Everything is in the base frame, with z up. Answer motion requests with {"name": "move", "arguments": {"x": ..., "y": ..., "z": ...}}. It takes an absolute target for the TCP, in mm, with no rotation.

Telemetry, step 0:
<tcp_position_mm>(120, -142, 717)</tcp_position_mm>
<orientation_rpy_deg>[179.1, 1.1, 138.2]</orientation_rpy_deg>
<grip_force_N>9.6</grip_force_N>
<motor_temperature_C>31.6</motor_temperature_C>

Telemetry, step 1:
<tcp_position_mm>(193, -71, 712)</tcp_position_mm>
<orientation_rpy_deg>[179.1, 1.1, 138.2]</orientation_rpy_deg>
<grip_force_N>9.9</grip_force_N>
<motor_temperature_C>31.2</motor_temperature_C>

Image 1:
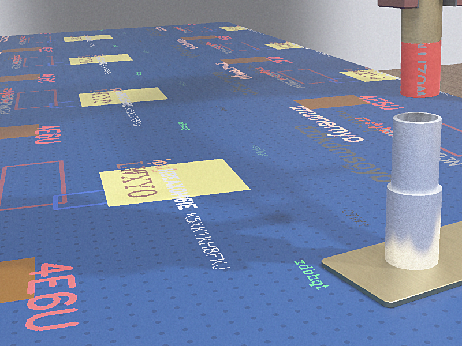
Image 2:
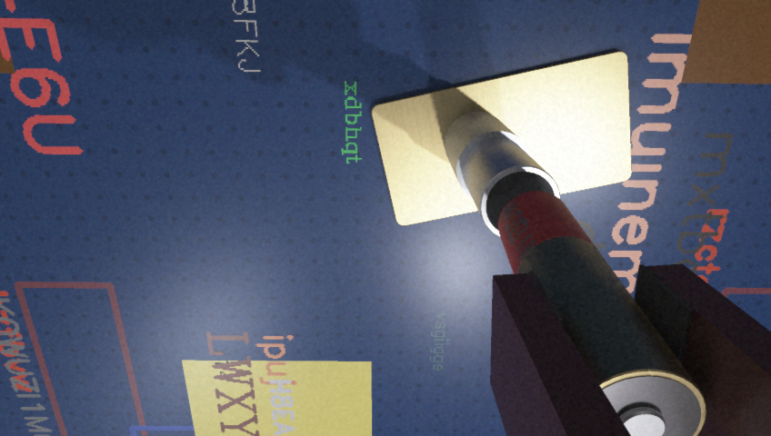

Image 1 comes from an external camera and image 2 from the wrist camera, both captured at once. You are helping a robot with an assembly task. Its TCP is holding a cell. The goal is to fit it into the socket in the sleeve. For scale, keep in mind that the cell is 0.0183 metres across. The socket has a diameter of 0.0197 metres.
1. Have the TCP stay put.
{"name": "move", "arguments": {"x": 193, "y": -71, "z": 712}}

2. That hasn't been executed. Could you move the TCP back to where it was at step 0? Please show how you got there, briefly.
Now at (193, -71, 712)
Move by (-73, -71, 5)
x: 193 - 73 = 120
y: -71 - 71 = -142
z: 712 + 5 = 717
Answer: {"name": "move", "arguments": {"x": 120, "y": -142, "z": 717}}
